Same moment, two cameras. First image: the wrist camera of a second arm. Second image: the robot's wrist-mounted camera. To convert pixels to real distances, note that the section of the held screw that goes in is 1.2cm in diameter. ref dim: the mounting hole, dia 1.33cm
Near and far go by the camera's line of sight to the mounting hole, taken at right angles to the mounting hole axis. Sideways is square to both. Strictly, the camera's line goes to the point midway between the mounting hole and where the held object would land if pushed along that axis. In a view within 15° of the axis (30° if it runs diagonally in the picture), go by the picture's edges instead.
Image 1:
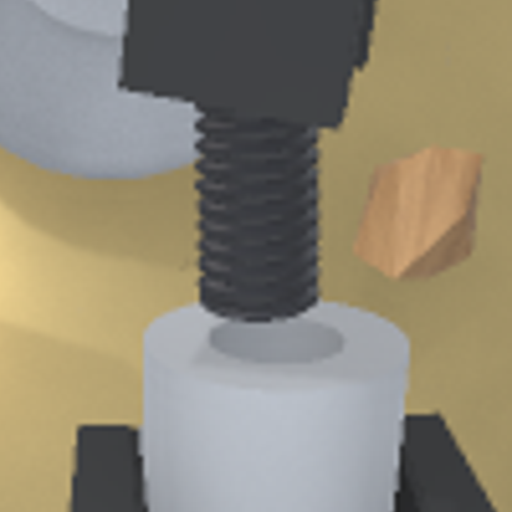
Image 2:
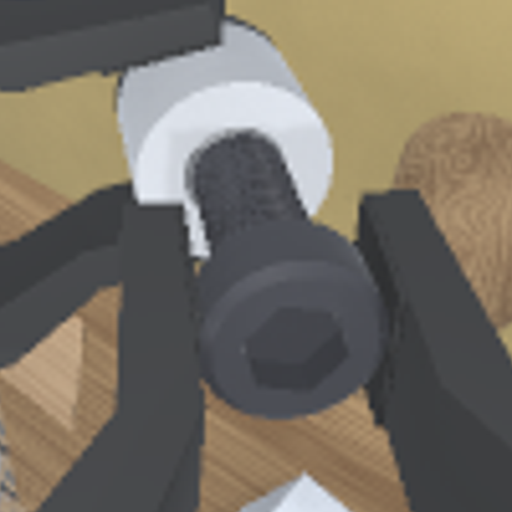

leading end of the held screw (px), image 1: (258,300)
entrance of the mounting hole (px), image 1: (277,338)
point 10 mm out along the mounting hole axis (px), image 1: (281,239)
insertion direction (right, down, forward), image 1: [0.00, 0.99, 0.11]
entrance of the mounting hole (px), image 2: (235,174)
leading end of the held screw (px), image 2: (238,175)
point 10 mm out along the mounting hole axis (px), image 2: (251,211)
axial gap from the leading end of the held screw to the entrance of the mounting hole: 4.0 mm
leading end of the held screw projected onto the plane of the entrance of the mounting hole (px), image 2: (232,160)
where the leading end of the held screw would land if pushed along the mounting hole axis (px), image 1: (256,338)
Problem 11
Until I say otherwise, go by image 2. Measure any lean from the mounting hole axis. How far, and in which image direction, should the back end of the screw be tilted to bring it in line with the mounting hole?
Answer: 2° to the right
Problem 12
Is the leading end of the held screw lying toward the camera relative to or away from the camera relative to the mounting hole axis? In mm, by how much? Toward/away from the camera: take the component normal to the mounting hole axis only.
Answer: toward, 1.9 mm
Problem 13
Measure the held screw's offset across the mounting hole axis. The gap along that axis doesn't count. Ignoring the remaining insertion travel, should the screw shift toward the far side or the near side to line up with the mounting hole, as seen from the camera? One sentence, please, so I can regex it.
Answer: It should shift toward the far side.
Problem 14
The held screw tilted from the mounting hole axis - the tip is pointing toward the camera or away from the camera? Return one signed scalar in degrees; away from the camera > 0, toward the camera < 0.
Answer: 3
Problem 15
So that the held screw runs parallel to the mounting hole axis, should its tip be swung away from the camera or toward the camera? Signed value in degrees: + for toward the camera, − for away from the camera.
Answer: 3
